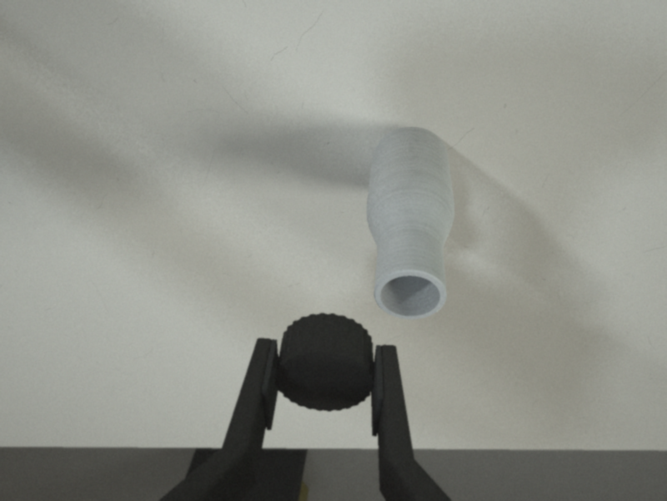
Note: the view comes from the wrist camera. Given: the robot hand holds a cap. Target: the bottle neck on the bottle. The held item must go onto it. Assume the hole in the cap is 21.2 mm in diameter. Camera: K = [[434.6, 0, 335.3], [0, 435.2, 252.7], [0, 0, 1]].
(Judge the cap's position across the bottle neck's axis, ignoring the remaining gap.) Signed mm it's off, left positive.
21.8 mm
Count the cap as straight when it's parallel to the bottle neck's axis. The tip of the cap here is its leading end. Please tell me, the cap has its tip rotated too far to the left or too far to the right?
Too far to the left.
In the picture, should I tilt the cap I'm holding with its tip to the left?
No
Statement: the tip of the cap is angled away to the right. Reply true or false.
false
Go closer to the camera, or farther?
Closer.
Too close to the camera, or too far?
Too far.
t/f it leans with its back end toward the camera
true
